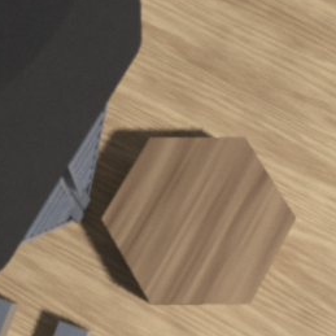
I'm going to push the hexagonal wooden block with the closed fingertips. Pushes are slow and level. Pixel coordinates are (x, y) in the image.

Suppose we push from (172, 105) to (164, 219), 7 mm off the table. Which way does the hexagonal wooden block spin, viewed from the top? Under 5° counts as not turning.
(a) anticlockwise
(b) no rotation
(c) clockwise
a
